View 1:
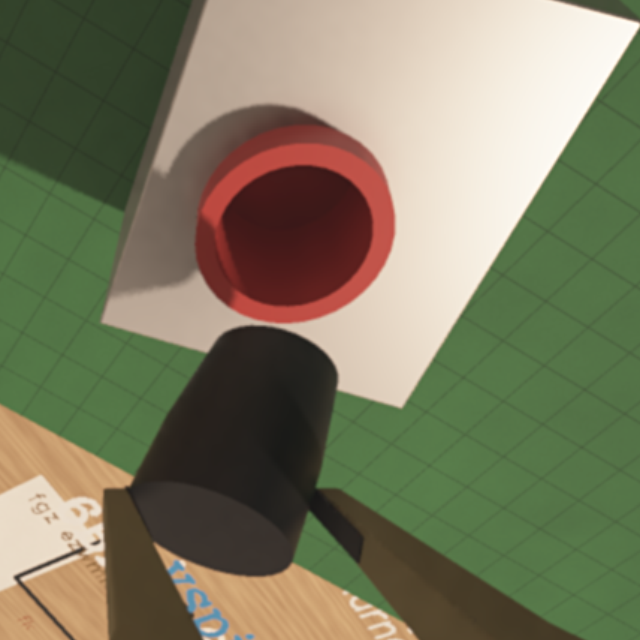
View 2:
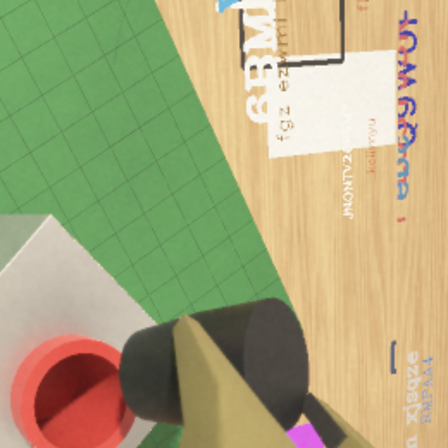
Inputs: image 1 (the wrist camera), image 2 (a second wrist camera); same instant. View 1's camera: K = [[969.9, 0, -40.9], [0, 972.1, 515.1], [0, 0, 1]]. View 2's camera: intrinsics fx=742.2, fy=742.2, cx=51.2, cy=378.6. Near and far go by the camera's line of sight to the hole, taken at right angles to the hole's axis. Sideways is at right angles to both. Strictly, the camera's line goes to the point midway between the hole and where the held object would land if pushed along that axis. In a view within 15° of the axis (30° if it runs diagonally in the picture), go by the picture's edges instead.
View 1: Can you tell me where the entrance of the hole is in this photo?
(292, 239)
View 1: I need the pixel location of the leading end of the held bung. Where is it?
(273, 367)
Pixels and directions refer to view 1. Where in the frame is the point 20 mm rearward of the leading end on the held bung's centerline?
(240, 446)
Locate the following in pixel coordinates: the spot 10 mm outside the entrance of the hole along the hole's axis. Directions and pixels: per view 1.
(293, 260)
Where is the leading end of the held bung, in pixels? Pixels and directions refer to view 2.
(147, 375)
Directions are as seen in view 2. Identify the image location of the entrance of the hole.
(81, 403)
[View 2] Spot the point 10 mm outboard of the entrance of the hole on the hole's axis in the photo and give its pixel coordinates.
(94, 410)
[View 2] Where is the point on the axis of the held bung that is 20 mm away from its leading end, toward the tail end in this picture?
(208, 370)
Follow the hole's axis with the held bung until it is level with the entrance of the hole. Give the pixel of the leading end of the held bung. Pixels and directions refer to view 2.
(110, 359)
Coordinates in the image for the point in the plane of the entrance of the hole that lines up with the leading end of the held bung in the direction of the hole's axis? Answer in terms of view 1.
(271, 307)
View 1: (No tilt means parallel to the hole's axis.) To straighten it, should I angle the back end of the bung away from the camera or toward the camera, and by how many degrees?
Toward the camera, 20.3 degrees
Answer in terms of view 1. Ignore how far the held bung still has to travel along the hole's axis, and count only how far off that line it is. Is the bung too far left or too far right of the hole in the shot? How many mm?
Left, 5 mm
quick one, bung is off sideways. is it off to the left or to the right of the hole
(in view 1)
to the left
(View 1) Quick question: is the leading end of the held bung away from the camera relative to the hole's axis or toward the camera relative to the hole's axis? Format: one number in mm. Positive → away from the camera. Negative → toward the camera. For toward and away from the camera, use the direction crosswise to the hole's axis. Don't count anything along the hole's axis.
+16
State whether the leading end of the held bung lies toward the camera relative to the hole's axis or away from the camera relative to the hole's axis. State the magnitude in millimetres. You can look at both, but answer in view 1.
16 mm away
